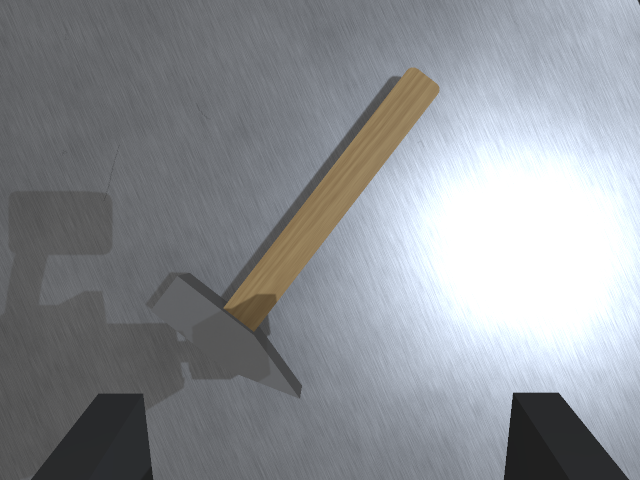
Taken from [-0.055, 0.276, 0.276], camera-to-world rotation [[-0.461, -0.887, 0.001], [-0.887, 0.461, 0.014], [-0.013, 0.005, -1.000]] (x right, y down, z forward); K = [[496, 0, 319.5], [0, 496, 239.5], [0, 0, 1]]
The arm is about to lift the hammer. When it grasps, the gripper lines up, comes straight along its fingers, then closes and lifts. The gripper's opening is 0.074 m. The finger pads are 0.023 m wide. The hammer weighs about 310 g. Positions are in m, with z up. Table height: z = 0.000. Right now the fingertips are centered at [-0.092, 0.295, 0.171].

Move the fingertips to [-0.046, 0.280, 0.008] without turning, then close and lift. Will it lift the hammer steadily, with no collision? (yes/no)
yes

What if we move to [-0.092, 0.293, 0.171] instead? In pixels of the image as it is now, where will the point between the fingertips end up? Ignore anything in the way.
[333, 433]

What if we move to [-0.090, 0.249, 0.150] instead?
[484, 311]

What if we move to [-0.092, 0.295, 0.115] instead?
[327, 366]

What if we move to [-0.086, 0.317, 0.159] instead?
[230, 435]

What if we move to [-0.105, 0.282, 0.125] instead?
[382, 393]
